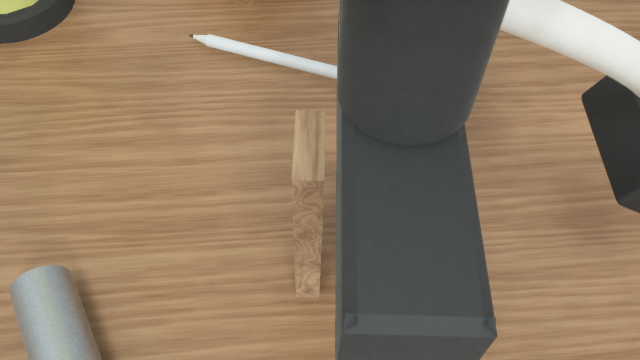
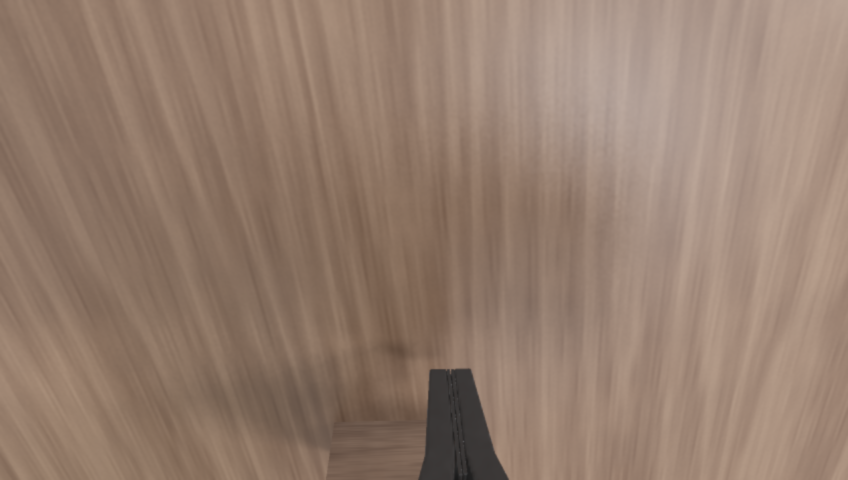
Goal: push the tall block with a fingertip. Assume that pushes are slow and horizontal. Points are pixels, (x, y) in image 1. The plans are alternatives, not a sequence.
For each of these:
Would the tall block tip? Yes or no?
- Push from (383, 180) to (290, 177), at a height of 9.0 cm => Yes
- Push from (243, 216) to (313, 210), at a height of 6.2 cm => Yes
